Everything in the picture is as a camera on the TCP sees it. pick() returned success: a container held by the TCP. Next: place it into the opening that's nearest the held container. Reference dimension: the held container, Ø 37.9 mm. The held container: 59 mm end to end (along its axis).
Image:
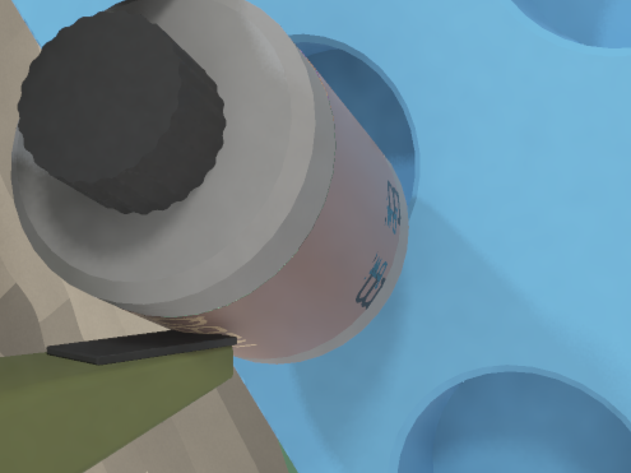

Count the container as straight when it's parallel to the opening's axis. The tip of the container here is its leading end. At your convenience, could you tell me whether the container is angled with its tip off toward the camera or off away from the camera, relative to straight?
Away

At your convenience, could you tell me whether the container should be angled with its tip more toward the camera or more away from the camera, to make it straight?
Toward

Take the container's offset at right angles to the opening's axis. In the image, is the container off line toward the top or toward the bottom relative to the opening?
Toward the bottom

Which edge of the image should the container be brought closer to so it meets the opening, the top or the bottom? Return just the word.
top

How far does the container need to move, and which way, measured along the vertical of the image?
11.0 mm toward the top

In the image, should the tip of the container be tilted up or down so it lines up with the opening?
up

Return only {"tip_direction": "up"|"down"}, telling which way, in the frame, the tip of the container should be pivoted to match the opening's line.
{"tip_direction": "up"}

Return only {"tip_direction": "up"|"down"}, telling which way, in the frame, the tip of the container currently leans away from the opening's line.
{"tip_direction": "down"}

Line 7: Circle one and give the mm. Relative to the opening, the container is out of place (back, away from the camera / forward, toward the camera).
Forward, toward the camera, 3.4 mm
